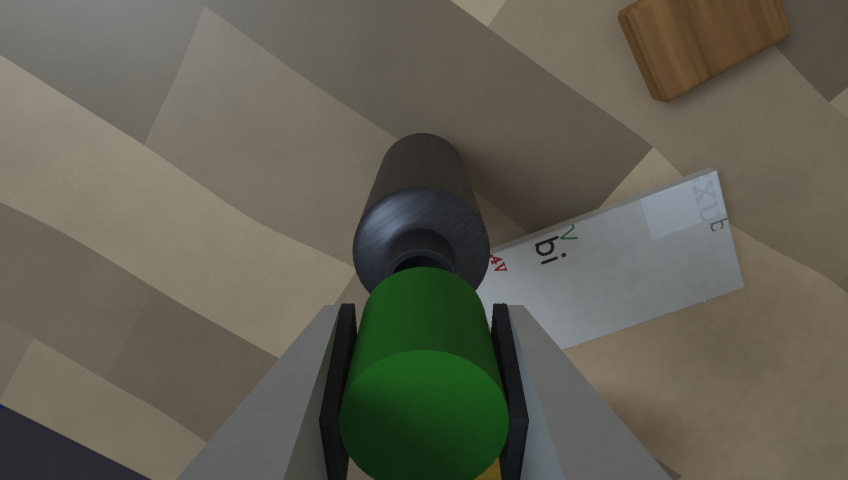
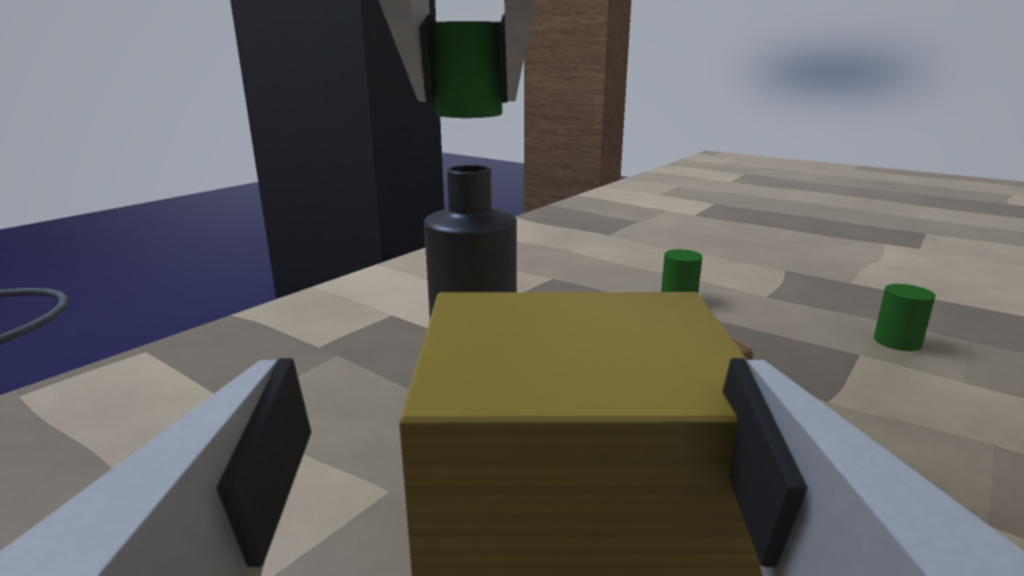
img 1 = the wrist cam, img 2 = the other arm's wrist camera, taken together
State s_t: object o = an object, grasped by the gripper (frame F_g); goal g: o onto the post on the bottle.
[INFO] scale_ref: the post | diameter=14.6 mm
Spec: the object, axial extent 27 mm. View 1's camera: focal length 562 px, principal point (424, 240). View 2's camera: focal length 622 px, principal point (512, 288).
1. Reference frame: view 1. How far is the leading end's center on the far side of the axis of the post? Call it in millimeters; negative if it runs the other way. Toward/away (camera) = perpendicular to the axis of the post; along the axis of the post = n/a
0.0

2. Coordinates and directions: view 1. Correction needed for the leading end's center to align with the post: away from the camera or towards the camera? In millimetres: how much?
0.0 mm

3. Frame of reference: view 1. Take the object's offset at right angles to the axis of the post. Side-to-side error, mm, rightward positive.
0.6 mm

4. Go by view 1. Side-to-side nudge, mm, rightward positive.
-0.6 mm
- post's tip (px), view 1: (420, 284)
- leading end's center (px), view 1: (423, 324)
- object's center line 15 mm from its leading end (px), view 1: (423, 372)
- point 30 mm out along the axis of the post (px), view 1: (419, 364)
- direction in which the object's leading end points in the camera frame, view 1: [0.00, -0.32, 0.95]
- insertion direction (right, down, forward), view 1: [0.00, -0.32, 0.95]
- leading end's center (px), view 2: (469, 114)
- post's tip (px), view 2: (469, 168)
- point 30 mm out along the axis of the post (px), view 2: (466, 71)
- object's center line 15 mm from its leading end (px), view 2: (468, 64)
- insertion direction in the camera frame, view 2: [0.00, 0.93, 0.37]
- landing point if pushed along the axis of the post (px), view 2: (470, 168)
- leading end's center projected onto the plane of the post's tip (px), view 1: (423, 284)
